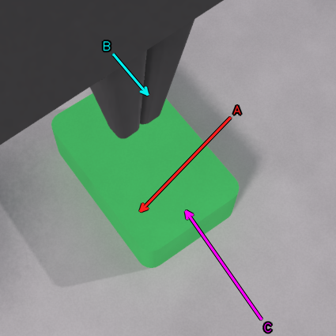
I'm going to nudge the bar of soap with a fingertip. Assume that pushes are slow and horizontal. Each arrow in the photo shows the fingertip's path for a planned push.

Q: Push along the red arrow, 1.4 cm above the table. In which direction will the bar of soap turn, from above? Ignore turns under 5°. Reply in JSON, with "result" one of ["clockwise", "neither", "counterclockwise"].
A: {"result": "clockwise"}
